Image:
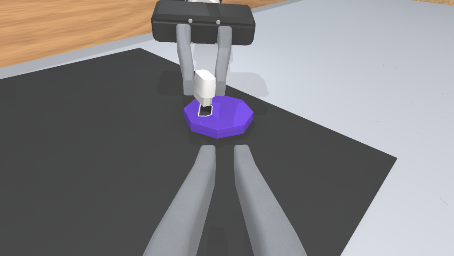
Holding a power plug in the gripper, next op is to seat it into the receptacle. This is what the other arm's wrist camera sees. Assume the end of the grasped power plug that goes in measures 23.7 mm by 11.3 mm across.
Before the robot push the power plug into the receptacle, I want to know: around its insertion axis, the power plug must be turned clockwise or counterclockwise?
Clockwise
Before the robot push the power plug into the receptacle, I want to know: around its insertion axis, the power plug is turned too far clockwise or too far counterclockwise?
Too far counterclockwise
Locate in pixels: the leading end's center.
(203, 100)
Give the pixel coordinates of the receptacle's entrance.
(205, 109)
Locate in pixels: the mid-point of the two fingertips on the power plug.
(204, 88)
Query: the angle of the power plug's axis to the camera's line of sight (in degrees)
61°
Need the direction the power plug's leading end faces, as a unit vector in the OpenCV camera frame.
[-0.12, 0.82, 0.55]
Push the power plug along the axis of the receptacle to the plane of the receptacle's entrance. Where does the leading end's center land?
(203, 109)
